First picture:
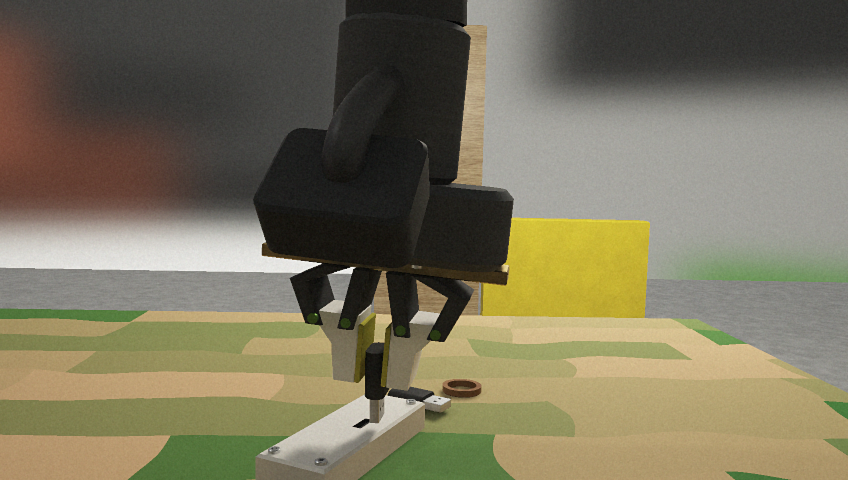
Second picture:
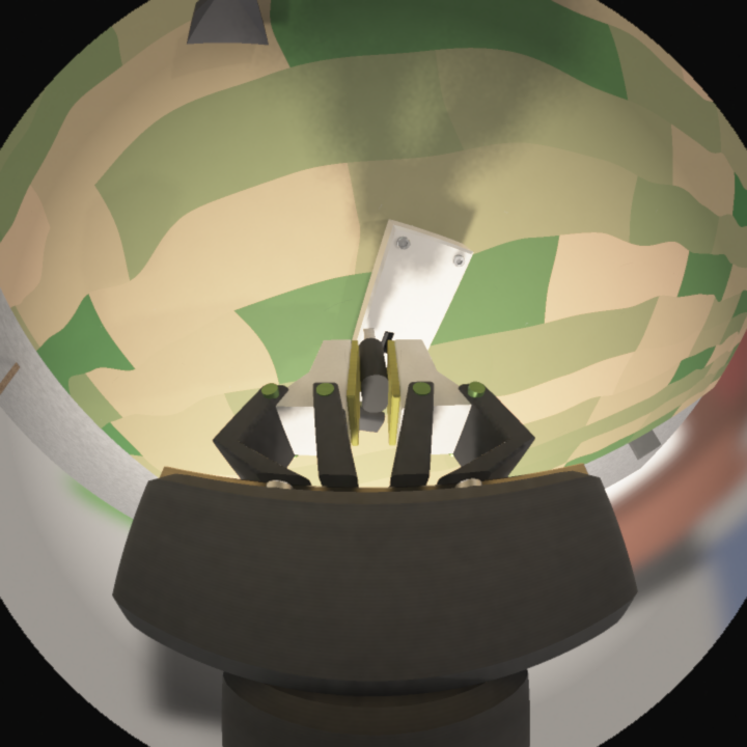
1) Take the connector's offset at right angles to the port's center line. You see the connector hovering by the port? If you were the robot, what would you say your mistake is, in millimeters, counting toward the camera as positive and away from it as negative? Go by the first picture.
+7 mm
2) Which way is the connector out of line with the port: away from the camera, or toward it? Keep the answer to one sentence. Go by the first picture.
It is out of line toward the camera.
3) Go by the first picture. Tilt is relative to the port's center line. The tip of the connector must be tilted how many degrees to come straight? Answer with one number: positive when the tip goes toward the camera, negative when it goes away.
+3°
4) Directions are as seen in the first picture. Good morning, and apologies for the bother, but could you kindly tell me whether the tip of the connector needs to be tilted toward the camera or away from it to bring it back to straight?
Toward
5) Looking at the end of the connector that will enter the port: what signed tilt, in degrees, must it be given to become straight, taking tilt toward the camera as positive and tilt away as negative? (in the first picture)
3°
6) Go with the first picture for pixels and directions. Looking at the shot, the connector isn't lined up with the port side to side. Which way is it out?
Right
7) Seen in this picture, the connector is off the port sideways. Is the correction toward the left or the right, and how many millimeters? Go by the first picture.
Toward the left, 7 mm
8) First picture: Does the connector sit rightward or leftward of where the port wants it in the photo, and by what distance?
Rightward, 7 mm
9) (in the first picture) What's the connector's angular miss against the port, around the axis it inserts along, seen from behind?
16 degrees counterclockwise
